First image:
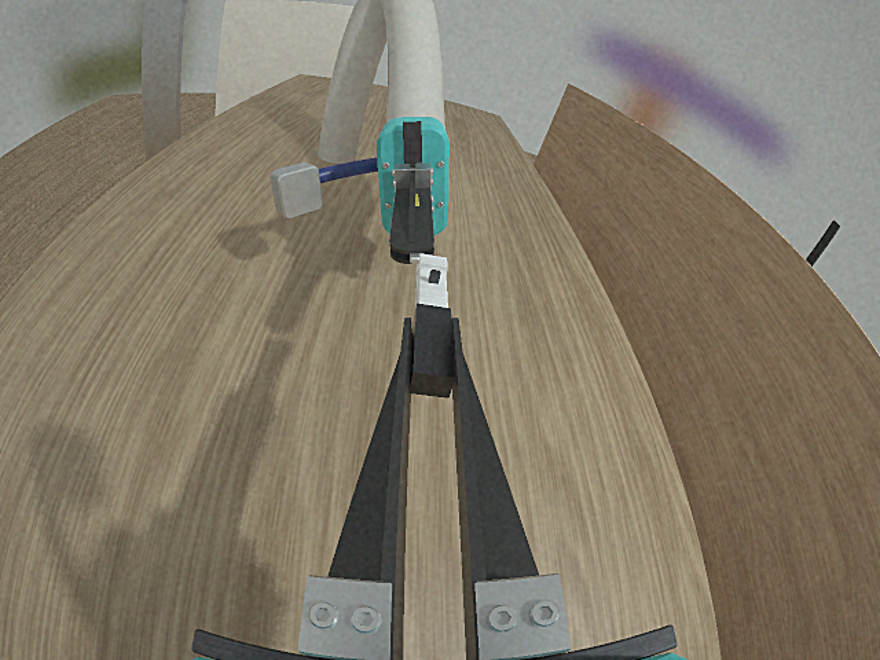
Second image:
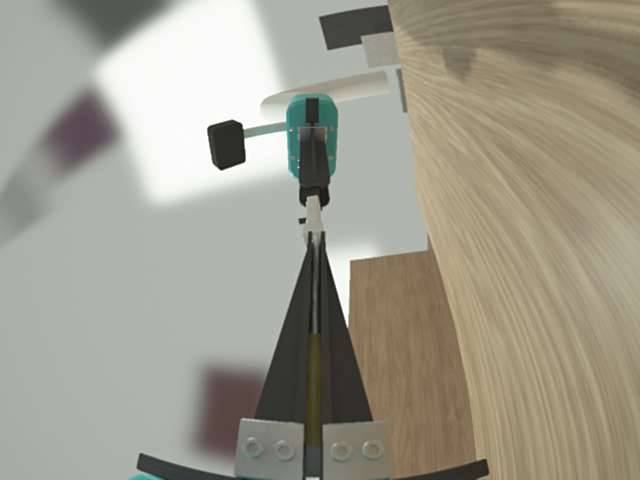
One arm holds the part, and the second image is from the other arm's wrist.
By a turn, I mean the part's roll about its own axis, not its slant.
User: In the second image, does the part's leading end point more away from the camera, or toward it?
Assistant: toward
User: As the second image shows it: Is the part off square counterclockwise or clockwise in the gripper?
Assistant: counterclockwise
